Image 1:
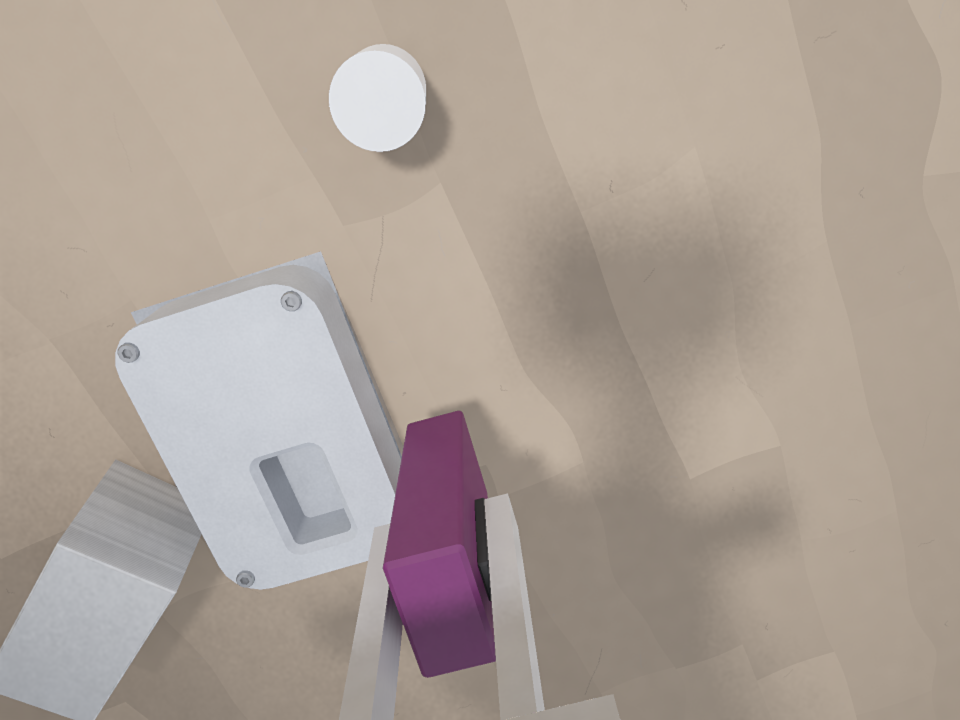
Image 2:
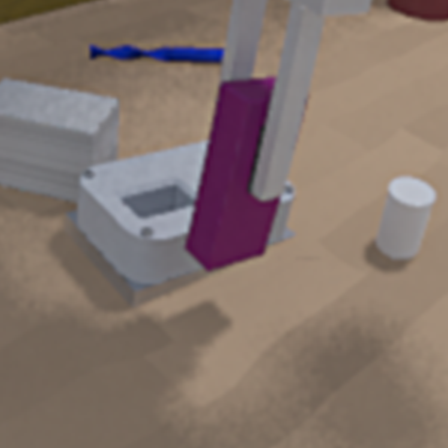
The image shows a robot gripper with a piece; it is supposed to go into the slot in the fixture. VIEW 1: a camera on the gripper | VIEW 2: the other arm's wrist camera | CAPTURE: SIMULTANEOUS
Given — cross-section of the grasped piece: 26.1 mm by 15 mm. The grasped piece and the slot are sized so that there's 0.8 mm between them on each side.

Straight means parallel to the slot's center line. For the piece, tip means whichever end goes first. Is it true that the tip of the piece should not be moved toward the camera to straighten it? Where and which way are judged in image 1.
No

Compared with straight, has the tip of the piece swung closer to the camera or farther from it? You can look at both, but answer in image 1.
farther

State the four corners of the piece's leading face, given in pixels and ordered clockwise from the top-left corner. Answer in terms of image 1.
(410, 425), (459, 412), (483, 492), (436, 504)

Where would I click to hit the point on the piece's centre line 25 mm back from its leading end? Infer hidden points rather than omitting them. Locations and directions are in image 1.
(446, 507)

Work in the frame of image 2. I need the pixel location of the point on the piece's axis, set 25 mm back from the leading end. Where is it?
(239, 193)

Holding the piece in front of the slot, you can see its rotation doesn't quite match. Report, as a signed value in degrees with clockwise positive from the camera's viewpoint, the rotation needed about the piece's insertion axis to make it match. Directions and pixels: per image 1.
-2 degrees

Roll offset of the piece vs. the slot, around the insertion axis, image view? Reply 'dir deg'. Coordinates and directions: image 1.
cw 2

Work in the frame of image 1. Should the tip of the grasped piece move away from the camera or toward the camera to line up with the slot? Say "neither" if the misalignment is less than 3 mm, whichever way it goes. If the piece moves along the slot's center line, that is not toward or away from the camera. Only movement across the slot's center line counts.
Away

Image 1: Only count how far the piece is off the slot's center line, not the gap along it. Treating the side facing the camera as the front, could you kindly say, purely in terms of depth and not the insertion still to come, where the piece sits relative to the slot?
In front of it

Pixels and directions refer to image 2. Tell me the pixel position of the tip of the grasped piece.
(224, 253)

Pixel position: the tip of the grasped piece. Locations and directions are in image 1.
(447, 459)

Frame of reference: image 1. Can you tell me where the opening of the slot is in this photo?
(304, 500)

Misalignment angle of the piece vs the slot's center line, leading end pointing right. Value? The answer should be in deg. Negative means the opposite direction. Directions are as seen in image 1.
+1

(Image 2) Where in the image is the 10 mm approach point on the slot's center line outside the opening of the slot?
(163, 175)

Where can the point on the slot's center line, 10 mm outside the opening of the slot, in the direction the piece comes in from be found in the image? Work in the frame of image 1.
(296, 521)

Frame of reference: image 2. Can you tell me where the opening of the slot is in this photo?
(159, 197)

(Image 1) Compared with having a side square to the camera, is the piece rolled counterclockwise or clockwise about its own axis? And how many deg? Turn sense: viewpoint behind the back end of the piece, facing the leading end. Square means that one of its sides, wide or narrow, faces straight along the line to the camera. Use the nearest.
18° counterclockwise

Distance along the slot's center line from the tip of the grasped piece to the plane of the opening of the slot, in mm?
0.7 mm

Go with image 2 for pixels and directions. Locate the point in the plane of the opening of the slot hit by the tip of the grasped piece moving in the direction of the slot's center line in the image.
(223, 255)

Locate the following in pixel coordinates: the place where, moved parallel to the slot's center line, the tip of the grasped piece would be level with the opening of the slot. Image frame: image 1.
(447, 458)

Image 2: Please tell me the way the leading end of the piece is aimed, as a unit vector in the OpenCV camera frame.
[-0.14, 0.89, 0.43]

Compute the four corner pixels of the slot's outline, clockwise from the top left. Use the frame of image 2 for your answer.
(118, 194), (176, 179), (200, 200), (141, 216)

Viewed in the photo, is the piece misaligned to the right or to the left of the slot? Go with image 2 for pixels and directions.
Right

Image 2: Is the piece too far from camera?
No

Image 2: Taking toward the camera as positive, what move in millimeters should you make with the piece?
-30.0 mm

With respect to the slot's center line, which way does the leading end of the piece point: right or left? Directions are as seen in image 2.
Left

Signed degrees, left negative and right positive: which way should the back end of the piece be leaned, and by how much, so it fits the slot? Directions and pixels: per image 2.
-2°
